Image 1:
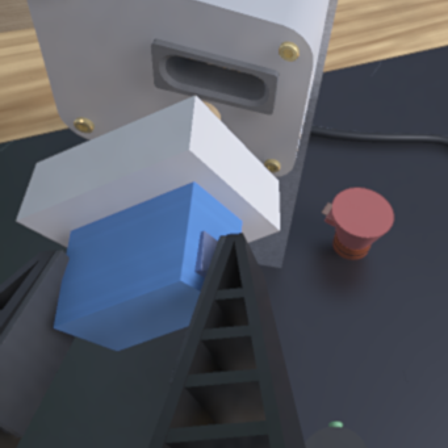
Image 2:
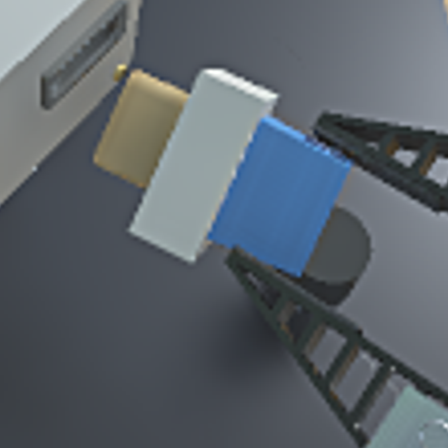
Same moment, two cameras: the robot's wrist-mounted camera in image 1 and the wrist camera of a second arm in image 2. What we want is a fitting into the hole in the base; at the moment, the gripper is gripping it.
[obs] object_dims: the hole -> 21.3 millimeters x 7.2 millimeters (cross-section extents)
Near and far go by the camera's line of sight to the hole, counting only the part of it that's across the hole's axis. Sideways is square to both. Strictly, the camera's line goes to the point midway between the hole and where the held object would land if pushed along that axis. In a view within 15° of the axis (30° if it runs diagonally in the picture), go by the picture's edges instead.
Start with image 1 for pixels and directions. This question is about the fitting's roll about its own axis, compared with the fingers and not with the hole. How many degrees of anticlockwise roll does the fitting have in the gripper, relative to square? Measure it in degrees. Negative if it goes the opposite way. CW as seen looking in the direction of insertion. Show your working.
Across its tip, its midline runs from [163, 114] to [185, 134]
Square in the fingers, that would run from [167, 113] to [181, 135]
So it's rolled about 14° anticlockwise
Answer: 14
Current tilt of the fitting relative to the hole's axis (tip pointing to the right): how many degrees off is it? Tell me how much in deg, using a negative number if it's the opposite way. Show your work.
Tip at [174, 124]
30 mm back along its center line: [157, 241]
If it were straight, that would be at [120, 237]
The difference has a component of 35.7 px to the right
At about 6.45 px/mm, that's 35.7 / 6.45 = 5.5 mm
Its tail end leans asin(5.5 / 30) = 11° that way, so its tip points to the left
Answer: -11
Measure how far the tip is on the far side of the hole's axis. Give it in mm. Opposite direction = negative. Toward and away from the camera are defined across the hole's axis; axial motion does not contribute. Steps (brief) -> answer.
Image 1: tip at [174, 124], hole at [215, 81]
Image 2: tip at [114, 116], hole at [88, 56]
Let g be the gap along the axis, d the offset away from image 1's camera, and s the offset to the right in image 1
s ≈ -3.7 mm
In image 1 it looks 12.0 mm out along the axis: 0.65 g + 0.76 d + 0.02 s = 12.0
In image 2 it looks 11.2 mm out along the axis: 0.94 g + 0.23 d + 0.24 s = 11.2
Solving: g = 11.3 mm, d = 6.2 mm
Answer: 6.2
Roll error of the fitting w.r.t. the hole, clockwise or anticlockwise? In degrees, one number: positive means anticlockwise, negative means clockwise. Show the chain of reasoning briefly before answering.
Across its tip, its midline runs from [163, 114] to [185, 134]
Matched to the hole, that would run from [174, 113] to [175, 135]
So it's rolled about 38° anticlockwise
Answer: 38
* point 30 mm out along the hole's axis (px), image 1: [173, 178]
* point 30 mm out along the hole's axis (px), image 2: [209, 140]
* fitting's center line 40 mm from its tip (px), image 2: [302, 206]
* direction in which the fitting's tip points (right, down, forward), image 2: [-0.87, -0.40, 0.28]
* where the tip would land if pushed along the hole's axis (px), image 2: [70, 85]
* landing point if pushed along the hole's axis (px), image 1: [190, 92]
